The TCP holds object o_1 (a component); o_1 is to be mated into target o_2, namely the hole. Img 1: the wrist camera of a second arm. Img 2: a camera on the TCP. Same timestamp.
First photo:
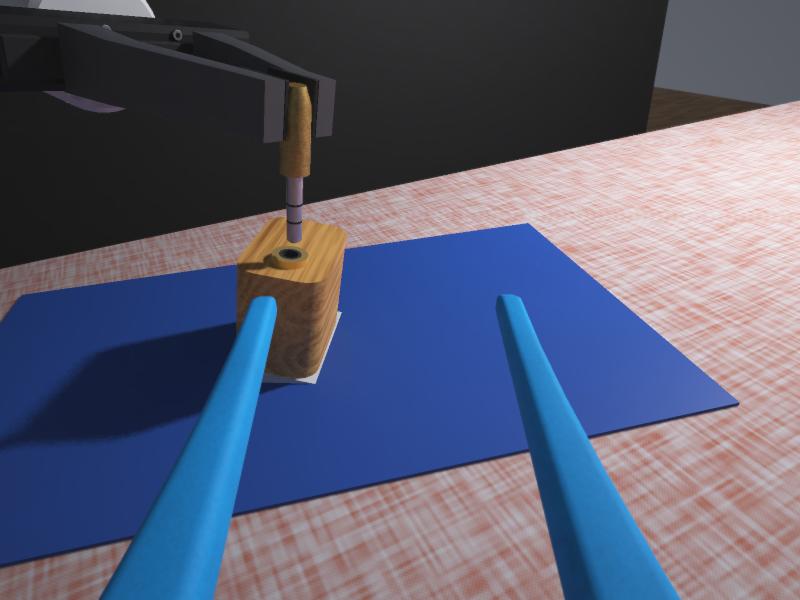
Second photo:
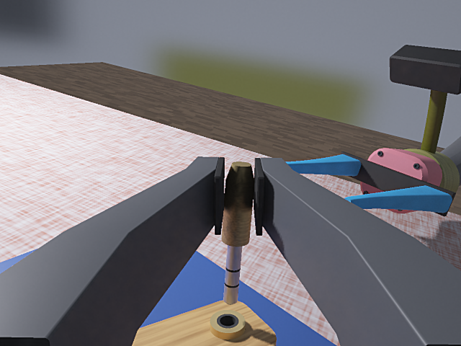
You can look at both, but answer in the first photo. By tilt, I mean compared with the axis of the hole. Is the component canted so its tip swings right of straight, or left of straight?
Right
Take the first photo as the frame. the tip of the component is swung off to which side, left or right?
right
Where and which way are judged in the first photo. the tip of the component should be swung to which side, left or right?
left
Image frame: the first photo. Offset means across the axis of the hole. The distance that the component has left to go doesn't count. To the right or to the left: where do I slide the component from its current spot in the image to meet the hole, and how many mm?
To the left, 1.3 mm
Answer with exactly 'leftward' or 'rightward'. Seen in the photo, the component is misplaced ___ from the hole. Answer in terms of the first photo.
rightward
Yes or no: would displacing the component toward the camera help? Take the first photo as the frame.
No
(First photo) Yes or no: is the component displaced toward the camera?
Yes
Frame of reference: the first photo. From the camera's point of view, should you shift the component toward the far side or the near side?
The far side
